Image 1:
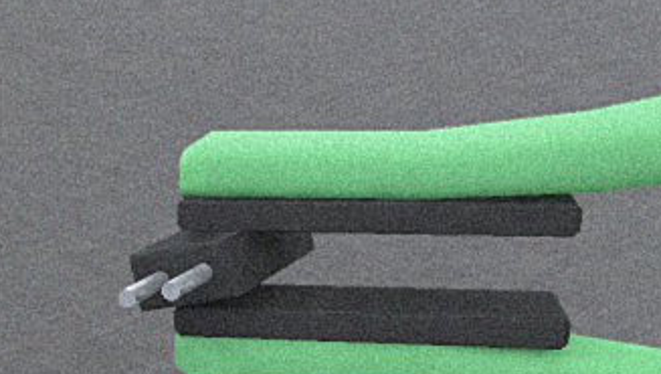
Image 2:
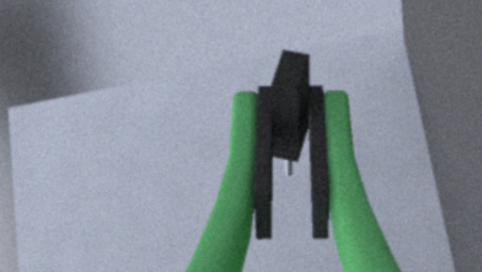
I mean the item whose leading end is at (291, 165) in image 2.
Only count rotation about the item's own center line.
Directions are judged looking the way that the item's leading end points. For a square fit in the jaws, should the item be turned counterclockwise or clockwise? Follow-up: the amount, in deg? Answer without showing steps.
Counterclockwise, 14 degrees

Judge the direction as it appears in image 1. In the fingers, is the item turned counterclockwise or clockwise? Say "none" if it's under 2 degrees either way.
Counterclockwise

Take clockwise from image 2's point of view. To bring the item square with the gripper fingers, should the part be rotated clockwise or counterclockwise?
Counterclockwise

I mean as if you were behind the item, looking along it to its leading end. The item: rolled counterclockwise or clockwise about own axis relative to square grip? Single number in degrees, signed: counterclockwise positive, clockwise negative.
-14
